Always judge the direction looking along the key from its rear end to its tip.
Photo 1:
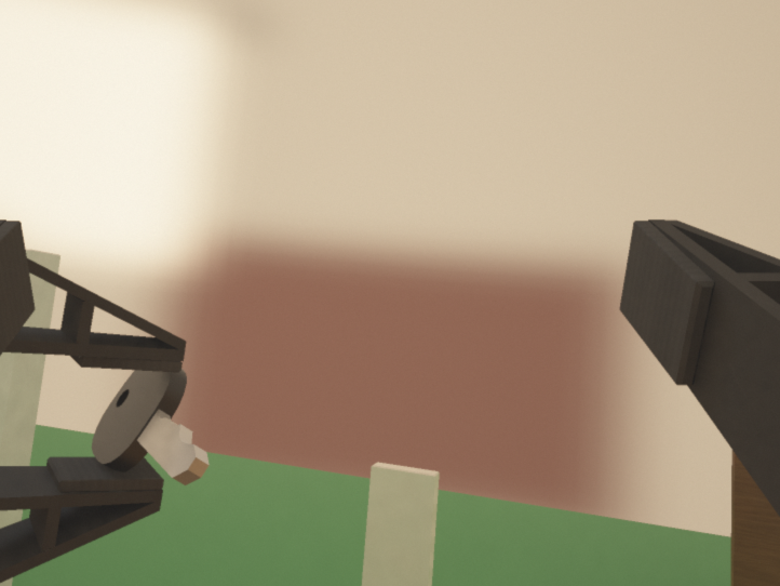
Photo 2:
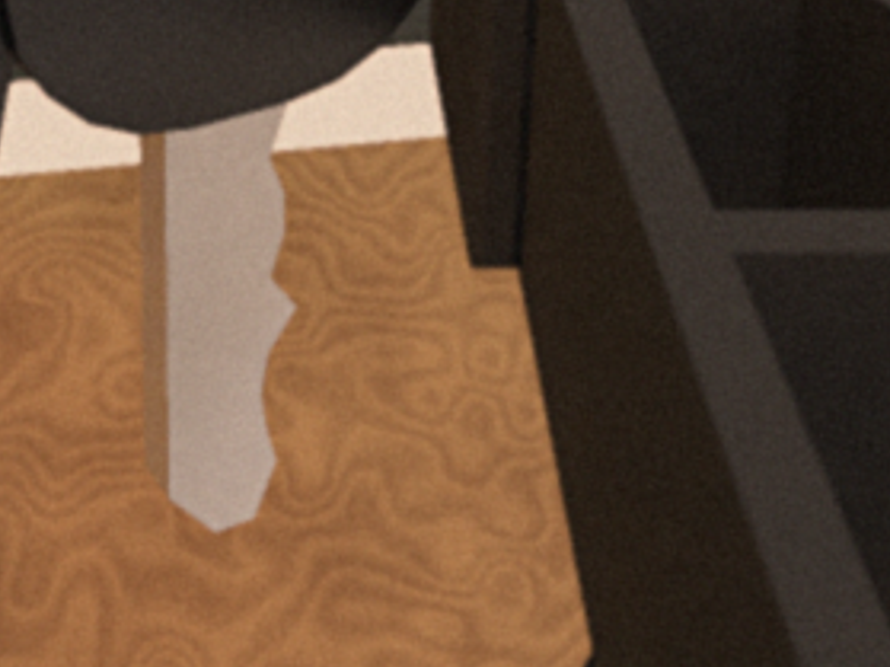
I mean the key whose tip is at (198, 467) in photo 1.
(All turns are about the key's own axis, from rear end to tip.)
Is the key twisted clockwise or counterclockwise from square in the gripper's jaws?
counterclockwise
